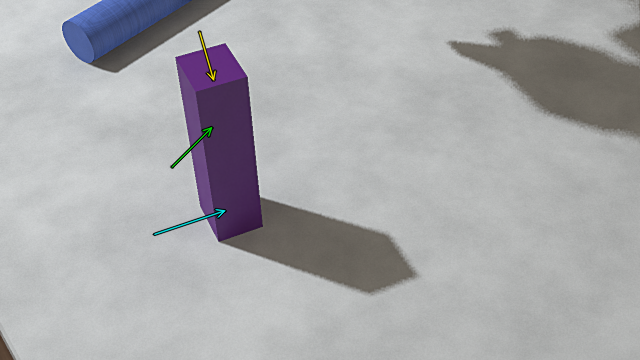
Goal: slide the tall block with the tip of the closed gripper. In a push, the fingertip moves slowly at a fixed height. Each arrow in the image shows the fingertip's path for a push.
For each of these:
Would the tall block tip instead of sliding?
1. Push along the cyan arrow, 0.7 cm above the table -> No.
